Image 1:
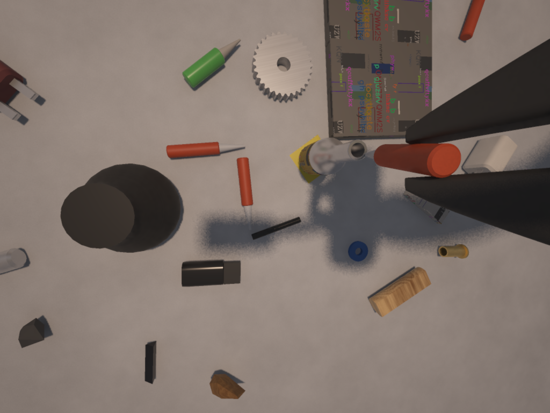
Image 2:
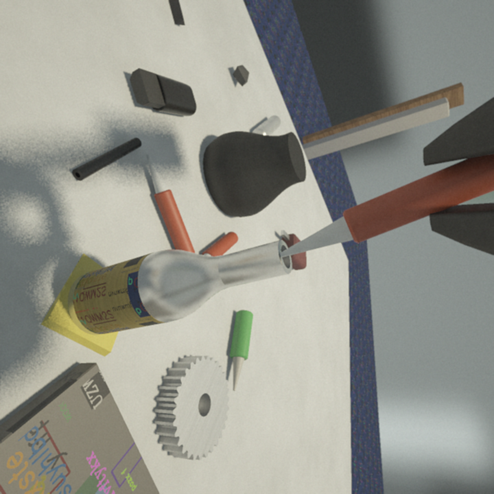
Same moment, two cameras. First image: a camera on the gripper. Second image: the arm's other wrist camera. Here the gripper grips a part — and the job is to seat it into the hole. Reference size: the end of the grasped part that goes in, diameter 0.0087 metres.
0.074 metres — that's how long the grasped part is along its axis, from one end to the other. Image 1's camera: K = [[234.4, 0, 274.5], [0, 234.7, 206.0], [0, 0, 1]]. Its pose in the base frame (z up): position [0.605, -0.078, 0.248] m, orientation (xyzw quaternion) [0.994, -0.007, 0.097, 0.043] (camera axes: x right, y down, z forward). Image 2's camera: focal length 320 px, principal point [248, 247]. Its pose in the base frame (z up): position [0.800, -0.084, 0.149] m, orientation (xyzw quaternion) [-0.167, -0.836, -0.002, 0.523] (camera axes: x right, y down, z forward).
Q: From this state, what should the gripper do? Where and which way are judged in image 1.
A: Tilt the part's tail end 5° toward the top of the picture and 8° away from the viewer, pivoting on its leading end. Move the part 3.4 mm toward the top of the picture and 5.2 mm toward the viewer. Then push it straight in.
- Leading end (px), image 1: [366, 153]
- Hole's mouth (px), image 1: [357, 150]
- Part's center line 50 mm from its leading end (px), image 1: [408, 157]
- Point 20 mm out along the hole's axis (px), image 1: [374, 146]
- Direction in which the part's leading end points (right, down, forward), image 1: [-0.01, -0.25, 0.97]
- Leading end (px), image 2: [281, 255]
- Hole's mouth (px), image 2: [285, 256]
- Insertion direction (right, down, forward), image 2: [-0.89, 0.24, 0.40]
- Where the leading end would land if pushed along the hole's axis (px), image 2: [280, 255]
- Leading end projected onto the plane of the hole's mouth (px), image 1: [365, 153]
